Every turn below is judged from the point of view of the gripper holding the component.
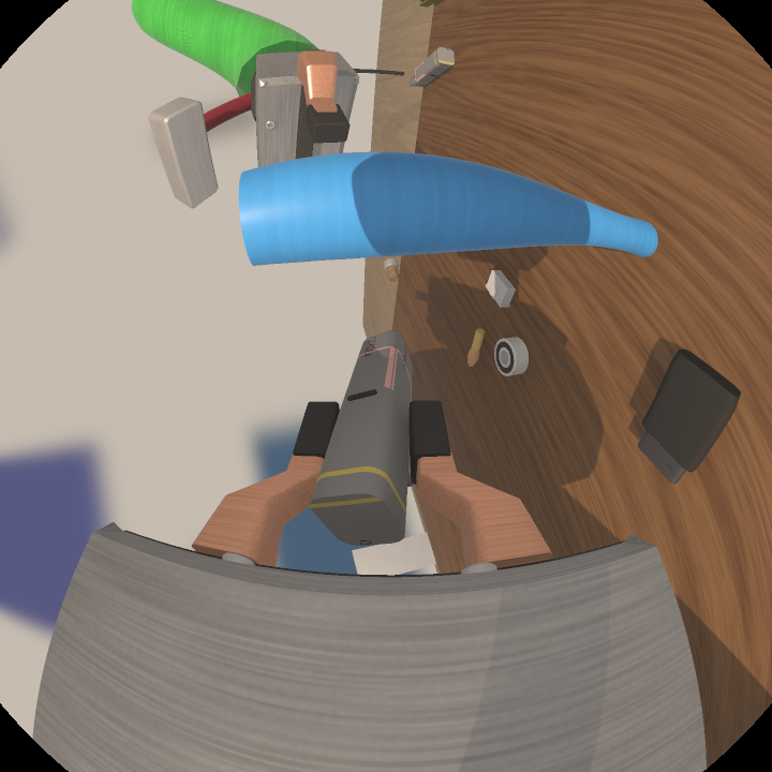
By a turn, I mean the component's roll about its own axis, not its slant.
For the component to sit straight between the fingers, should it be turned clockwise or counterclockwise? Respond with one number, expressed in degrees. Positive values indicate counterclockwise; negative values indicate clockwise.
-18

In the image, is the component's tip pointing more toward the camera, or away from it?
away
